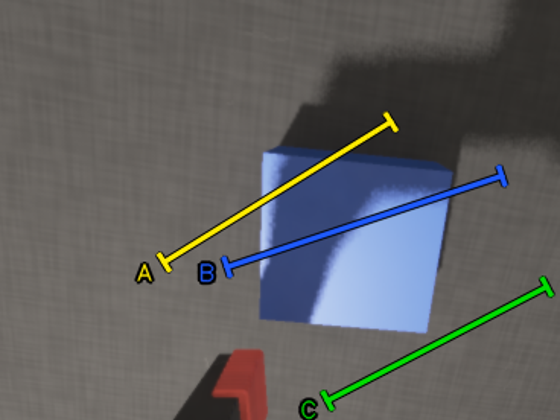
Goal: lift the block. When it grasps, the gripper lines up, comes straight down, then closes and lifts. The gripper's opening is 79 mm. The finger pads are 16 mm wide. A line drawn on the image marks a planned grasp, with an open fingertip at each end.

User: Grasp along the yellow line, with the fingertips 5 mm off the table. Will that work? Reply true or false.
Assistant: false
